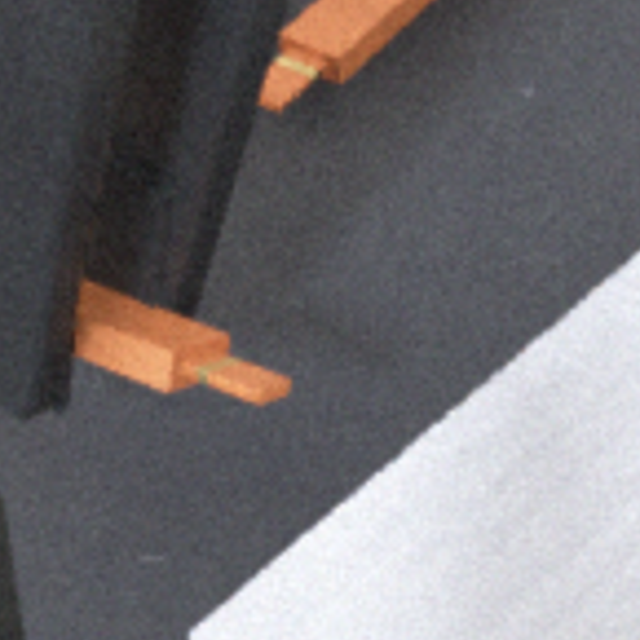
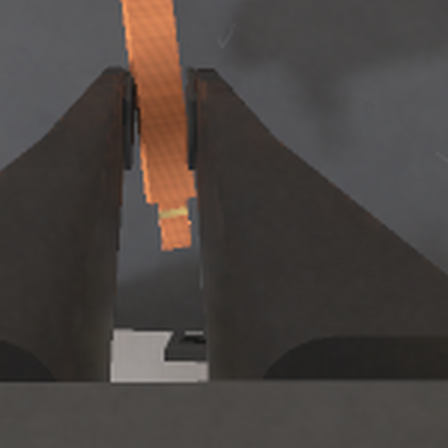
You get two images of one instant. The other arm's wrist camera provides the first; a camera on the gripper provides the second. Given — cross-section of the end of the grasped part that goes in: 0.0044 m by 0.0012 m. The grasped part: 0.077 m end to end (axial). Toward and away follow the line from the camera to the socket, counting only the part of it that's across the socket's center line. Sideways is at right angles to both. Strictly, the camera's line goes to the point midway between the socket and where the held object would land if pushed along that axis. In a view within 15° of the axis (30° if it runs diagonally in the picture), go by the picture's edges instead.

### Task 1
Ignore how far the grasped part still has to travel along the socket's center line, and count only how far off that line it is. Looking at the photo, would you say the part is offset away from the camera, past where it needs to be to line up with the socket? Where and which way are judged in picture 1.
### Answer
No
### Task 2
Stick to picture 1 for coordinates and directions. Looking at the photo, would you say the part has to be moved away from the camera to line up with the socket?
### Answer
Yes
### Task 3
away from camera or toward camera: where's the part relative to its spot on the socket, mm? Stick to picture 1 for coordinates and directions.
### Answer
toward camera, 3 mm
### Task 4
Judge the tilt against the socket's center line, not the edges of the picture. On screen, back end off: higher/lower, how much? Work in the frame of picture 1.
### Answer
Lower, 9°
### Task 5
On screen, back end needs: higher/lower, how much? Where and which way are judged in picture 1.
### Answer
Higher, 9°
